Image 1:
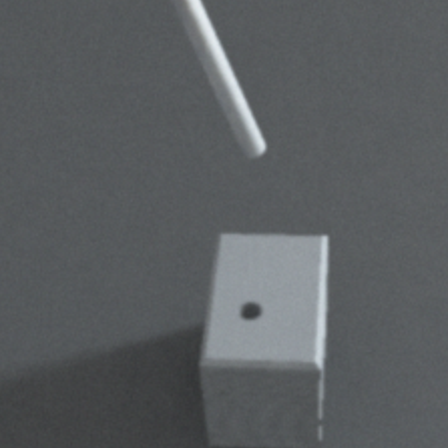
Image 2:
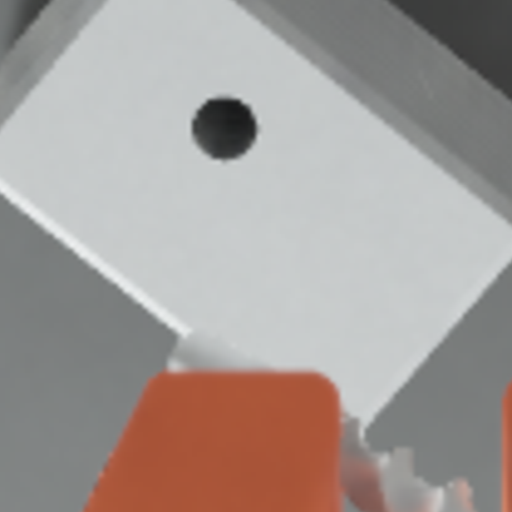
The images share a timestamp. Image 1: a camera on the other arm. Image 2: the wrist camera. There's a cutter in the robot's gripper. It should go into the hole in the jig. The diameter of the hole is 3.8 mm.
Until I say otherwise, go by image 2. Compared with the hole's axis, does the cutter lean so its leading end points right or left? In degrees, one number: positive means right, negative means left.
-13
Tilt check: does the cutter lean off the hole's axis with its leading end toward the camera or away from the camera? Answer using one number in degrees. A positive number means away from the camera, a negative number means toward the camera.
16
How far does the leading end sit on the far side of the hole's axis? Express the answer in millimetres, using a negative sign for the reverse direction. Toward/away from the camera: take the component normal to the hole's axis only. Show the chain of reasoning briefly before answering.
Image 2: leading end at [199, 361], hole at [224, 128]
Image 1: leading end at [255, 152], hole at [250, 311]
Let g be the gap along the axis, d the offset away from image 2's camera, and s the offset to the right in image 2
s ≈ 1.4 mm
In image 2 it looks 11.2 mm out along the axis: 0.29 g + 0.96 d - 0.01 s = 11.2
In image 1 it looks 21.4 mm out along the axis: 0.67 g + 0.25 d + 0.7 s = 21.4
Solving: g = 29.4 mm, d = 2.8 mm
Final answer: 2.8
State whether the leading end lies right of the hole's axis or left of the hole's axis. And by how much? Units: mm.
Right, 1.4 mm
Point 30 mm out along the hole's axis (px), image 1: [241, 162]
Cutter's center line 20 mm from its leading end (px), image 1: [196, 23]
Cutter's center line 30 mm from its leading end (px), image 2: [356, 461]
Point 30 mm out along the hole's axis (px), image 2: [182, 307]
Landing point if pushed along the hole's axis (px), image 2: [238, 176]
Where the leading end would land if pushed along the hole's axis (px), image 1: [262, 300]
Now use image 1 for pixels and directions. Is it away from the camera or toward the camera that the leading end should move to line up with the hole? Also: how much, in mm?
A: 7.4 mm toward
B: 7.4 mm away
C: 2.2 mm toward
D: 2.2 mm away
C
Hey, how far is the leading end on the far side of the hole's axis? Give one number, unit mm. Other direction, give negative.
2.2
